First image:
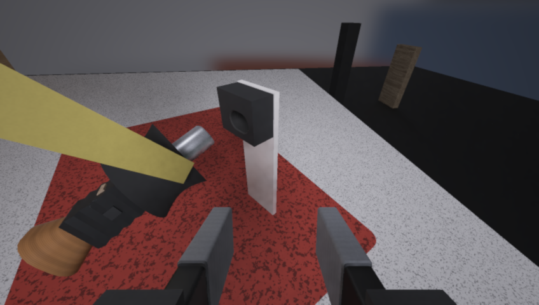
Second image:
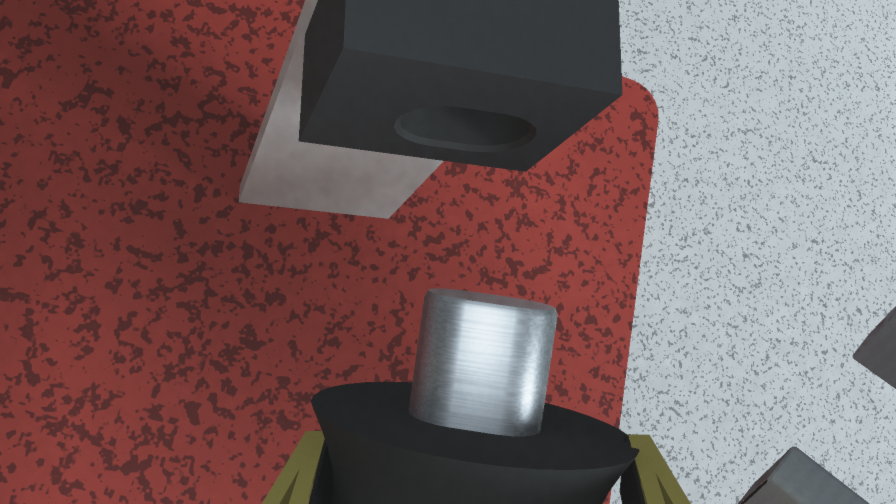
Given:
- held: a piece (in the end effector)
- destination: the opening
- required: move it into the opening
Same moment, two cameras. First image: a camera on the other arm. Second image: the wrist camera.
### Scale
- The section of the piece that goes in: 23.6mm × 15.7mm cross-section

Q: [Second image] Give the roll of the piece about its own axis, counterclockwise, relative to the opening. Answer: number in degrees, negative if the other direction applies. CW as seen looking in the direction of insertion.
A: 21
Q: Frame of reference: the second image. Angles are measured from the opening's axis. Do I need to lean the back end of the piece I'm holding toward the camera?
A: Yes.
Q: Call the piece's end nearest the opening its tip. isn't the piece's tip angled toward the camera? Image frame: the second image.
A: yes
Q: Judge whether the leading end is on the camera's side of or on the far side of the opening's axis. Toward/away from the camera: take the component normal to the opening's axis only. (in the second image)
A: Camera's side
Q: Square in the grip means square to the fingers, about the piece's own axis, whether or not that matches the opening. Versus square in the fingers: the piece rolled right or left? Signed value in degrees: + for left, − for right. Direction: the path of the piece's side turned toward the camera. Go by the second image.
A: 1
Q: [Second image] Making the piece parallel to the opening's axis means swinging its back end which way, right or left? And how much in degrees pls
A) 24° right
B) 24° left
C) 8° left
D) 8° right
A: D
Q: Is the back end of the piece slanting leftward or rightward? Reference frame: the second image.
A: It slants leftward.
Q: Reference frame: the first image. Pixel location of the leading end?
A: (205, 134)
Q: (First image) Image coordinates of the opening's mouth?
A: (238, 122)
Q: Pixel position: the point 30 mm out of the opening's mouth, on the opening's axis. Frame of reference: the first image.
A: (206, 134)
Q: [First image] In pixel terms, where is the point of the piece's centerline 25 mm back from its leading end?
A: (176, 156)
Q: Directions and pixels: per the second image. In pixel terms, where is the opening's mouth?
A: (465, 130)
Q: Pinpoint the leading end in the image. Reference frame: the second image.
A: (491, 298)
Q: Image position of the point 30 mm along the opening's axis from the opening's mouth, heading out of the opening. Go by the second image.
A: (464, 287)
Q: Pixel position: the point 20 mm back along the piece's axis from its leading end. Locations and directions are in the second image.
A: (475, 410)
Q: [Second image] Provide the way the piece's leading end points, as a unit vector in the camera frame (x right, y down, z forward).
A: [0.14, -0.99, -0.06]
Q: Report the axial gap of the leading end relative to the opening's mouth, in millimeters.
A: 32.3
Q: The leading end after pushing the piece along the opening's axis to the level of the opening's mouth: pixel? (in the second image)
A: (491, 127)
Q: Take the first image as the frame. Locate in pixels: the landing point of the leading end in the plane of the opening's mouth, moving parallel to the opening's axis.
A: (241, 120)
